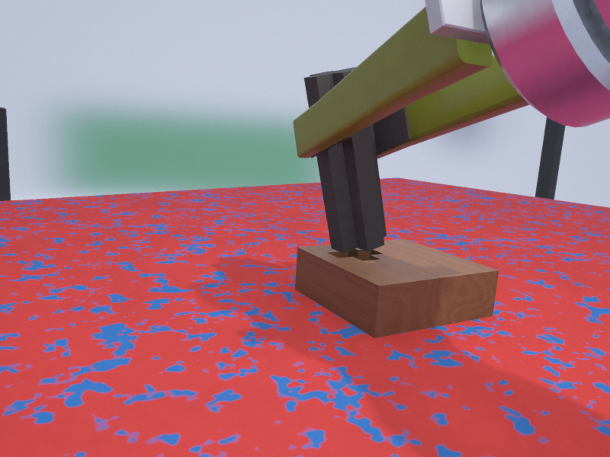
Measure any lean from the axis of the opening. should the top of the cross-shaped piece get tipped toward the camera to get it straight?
no
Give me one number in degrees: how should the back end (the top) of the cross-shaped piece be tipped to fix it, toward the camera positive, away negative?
-9.3°
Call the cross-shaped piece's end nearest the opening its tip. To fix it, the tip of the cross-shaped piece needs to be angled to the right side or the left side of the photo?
It needs to be angled to the left side.
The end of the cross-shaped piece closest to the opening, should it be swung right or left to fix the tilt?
It should be swung left.
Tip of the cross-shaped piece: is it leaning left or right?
Right.
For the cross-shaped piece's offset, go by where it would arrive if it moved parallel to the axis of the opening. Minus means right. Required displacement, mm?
1.6 mm
